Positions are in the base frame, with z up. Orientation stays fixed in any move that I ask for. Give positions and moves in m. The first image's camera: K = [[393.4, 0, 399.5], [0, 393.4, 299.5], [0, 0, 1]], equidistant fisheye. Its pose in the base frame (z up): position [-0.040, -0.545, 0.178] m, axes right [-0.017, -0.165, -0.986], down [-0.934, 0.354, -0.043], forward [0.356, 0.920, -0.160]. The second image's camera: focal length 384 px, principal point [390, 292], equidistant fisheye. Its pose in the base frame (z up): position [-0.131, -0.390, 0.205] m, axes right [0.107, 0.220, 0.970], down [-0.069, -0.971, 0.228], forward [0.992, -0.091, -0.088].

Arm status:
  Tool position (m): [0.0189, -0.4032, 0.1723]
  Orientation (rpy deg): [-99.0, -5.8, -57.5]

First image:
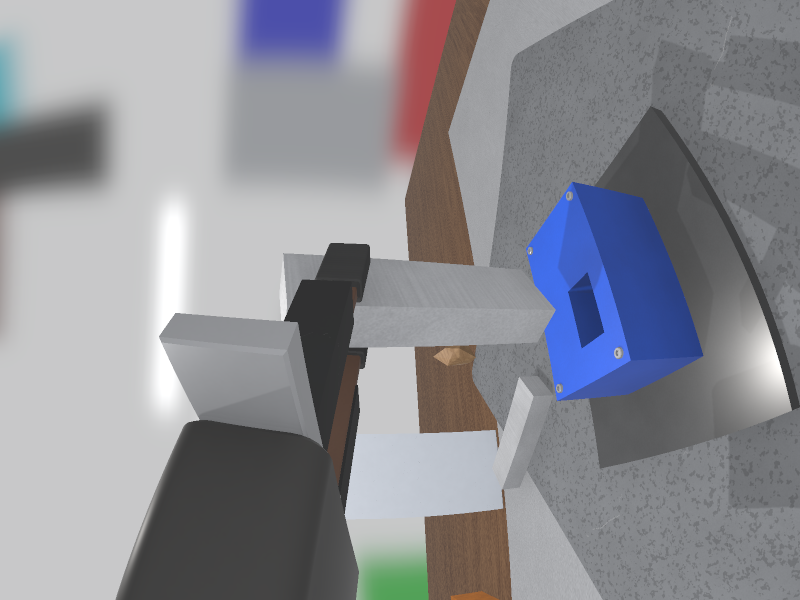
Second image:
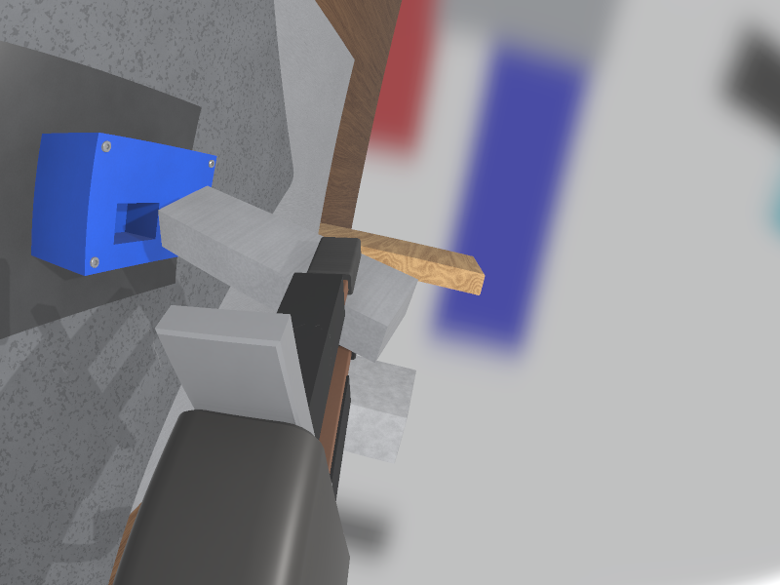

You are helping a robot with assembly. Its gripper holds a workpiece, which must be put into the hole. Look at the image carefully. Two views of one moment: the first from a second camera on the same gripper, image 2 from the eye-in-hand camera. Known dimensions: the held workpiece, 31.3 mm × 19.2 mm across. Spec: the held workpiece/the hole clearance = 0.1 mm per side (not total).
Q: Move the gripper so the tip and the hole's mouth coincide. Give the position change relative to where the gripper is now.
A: [-0.0046, -0.0078, -0.0266]
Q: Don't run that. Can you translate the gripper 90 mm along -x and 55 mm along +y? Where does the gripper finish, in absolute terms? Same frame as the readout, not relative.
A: [-0.0711, -0.3482, 0.1723]
